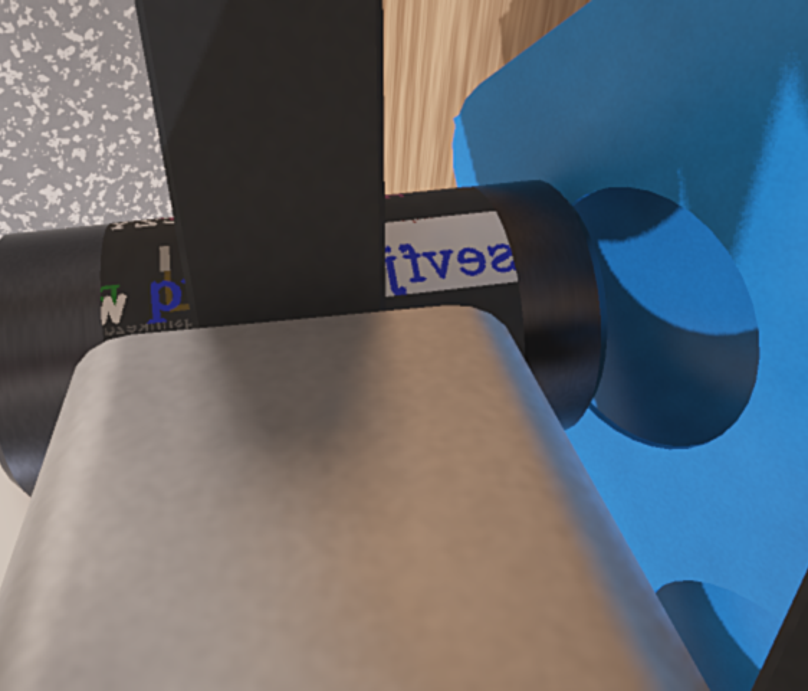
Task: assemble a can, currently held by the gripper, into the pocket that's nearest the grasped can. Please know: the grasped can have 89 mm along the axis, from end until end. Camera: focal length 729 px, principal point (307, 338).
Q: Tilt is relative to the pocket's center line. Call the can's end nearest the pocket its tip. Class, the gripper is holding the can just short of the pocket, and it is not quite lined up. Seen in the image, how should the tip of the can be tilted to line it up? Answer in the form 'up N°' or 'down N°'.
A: up 13°
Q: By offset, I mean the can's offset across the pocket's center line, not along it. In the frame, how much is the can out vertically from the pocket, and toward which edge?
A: 7.0 mm, toward the top edge
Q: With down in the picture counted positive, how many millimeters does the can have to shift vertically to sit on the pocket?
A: 7.0 mm
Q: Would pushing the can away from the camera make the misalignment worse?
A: Yes
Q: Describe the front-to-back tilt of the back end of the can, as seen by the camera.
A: Leaning away from the camera
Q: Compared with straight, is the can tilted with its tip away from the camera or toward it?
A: It's tilted with its tip toward the camera.
